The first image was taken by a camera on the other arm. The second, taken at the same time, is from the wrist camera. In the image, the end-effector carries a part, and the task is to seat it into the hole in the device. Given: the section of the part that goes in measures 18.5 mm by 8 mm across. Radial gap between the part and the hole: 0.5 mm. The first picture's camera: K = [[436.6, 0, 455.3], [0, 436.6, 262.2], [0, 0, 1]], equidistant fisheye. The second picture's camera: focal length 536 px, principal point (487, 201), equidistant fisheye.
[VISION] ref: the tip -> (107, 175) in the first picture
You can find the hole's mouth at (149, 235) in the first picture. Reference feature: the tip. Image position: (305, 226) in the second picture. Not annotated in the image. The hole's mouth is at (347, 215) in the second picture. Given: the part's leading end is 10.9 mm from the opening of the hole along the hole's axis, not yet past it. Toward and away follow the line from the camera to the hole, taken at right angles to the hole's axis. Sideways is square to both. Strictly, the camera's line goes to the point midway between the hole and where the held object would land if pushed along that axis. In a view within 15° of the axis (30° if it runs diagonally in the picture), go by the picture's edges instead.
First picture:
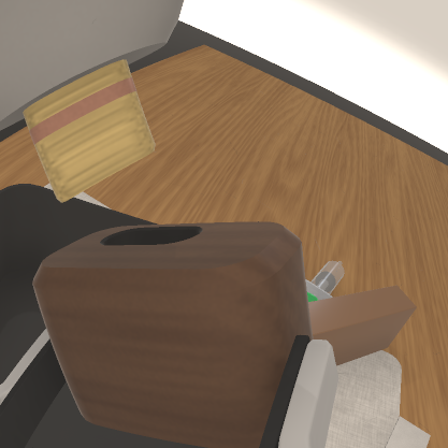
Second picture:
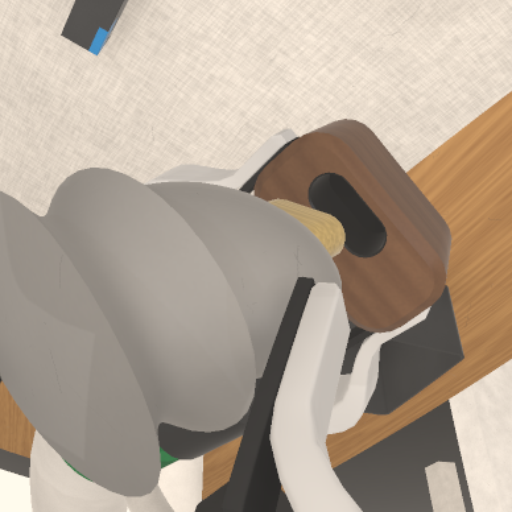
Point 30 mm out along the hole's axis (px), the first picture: (133, 48)
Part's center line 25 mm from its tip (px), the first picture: (57, 28)
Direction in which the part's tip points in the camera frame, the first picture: [0.19, 0.83, 0.52]
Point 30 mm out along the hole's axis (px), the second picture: (302, 271)
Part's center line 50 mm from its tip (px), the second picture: (81, 323)
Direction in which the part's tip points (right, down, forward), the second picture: [0.27, -0.19, 0.94]
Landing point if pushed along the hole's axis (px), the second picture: (321, 210)
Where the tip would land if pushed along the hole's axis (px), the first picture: (118, 242)
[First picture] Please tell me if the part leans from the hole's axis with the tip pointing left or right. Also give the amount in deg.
Right, 17°
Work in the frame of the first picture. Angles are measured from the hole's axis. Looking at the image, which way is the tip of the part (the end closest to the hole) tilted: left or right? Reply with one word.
right
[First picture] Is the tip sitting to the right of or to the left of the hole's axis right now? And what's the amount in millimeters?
Left, 6 mm
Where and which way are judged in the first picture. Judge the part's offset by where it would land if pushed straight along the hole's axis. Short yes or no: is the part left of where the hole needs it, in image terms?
Yes
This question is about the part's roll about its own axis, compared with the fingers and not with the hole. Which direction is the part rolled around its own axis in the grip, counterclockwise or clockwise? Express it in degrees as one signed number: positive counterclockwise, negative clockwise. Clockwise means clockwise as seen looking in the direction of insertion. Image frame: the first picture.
-12
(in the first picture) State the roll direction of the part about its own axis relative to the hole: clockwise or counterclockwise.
Counterclockwise
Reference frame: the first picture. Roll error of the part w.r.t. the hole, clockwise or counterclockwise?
Counterclockwise
